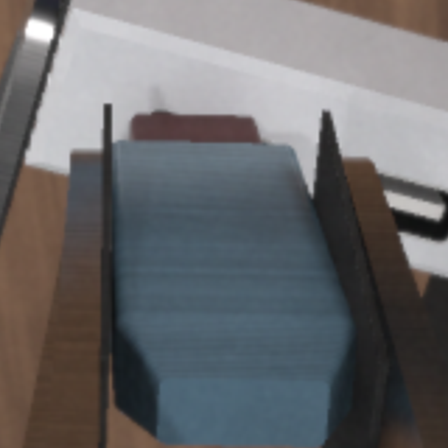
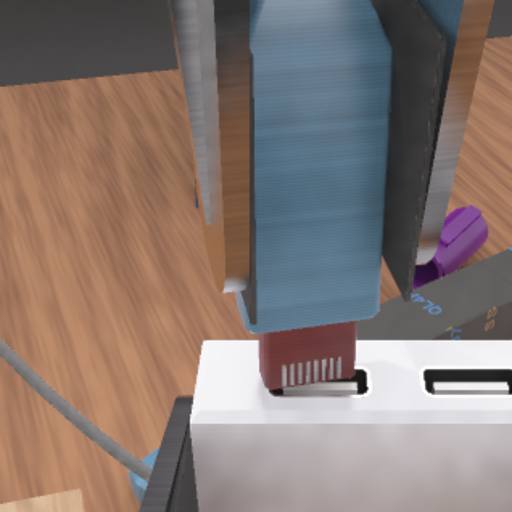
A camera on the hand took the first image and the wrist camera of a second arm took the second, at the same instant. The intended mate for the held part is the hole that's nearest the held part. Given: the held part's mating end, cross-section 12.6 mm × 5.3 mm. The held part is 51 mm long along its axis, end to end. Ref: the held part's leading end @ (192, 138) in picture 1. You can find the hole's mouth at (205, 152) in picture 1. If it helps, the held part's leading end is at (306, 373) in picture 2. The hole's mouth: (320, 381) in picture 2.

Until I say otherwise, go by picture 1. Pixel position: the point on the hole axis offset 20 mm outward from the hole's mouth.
(217, 248)

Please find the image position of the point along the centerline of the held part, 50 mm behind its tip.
(242, 408)

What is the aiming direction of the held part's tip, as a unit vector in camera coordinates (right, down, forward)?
[-0.01, -0.31, 0.95]

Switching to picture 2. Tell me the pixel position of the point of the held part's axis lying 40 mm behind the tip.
(308, 89)

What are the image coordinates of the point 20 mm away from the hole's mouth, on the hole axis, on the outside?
(321, 256)

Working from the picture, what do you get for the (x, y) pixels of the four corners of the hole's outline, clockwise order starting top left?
(272, 368), (366, 368), (368, 395), (271, 395)

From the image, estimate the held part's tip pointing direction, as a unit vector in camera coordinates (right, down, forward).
[-0.01, 0.84, 0.54]

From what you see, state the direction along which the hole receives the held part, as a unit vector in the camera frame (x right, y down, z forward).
[0.00, 0.81, 0.58]

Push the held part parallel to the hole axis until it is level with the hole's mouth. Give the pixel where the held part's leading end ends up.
(306, 375)

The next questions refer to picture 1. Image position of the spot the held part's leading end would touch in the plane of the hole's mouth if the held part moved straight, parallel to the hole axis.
(192, 136)

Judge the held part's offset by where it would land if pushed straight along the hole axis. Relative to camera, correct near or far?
Far

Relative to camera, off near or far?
Near

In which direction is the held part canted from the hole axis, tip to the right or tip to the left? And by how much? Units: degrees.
left, 1 degree

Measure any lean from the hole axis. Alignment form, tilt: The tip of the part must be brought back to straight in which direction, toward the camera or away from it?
The tip must be brought back 2° toward the camera.

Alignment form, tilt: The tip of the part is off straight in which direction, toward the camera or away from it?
The tip is off straight by 2° away from the camera.

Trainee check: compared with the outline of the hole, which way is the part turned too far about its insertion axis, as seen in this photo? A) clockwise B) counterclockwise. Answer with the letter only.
B

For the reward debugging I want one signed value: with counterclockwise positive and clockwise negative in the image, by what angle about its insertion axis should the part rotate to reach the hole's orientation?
-15°

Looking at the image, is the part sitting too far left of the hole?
Yes

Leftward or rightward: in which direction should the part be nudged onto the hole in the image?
Rightward
